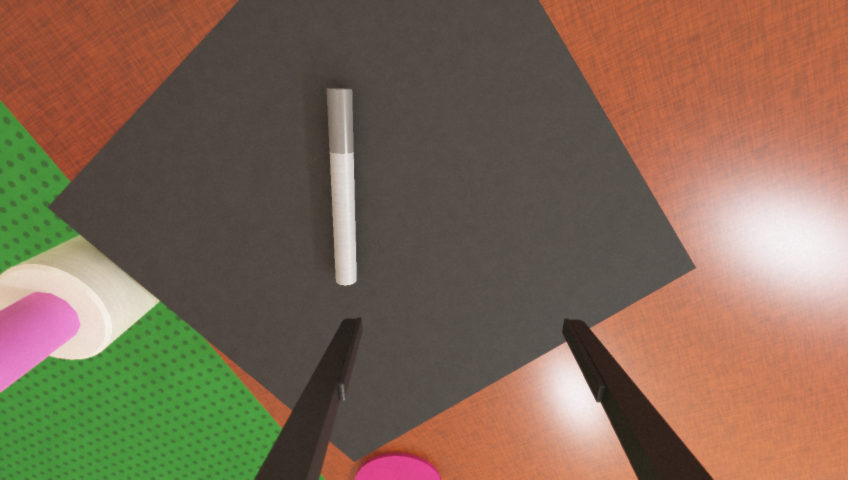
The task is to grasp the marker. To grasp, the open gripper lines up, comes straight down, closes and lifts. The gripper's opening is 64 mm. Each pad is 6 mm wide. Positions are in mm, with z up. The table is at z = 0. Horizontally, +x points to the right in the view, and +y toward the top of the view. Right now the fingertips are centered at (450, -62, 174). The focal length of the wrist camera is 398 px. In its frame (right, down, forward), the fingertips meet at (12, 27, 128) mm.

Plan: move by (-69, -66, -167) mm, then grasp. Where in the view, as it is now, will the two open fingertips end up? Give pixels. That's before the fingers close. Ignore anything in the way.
(312, 267) and (395, 267)

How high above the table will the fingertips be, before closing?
7 mm

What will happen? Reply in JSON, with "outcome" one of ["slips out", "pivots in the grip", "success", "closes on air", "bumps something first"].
{"outcome": "success"}

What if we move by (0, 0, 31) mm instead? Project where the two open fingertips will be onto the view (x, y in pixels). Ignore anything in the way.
(341, 398) and (600, 400)

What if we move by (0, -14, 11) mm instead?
(359, 383) and (567, 384)

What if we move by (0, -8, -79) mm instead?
(387, 245) and (513, 246)

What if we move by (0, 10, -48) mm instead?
(379, 237) and (531, 237)

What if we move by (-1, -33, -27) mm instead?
(375, 352) and (529, 354)

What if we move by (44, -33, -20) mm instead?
(484, 364) and (646, 366)

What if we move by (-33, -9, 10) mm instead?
(252, 368) and (460, 369)

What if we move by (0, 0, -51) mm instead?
(380, 255) and (527, 256)
